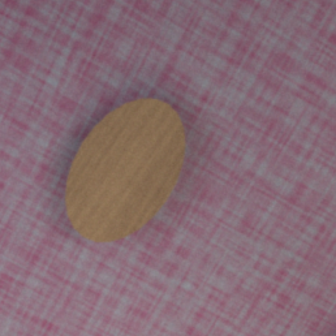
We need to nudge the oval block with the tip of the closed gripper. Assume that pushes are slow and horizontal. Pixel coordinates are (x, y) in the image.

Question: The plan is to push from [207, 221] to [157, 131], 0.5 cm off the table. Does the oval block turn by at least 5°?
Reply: Yes.
